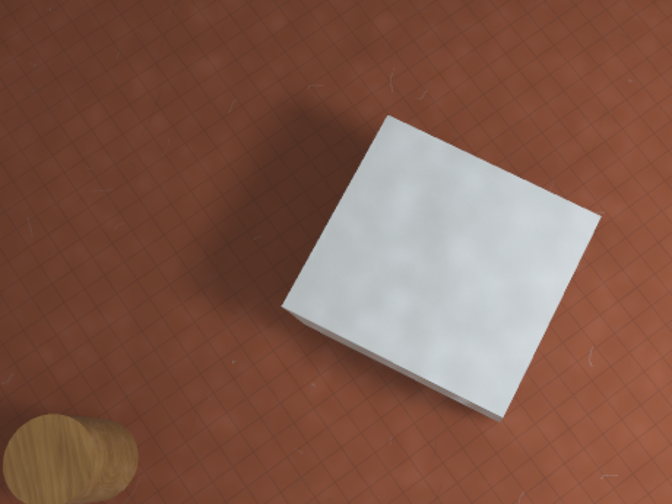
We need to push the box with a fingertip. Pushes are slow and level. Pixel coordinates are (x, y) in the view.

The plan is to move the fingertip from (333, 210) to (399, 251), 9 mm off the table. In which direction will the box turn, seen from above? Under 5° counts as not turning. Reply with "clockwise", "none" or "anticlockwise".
none
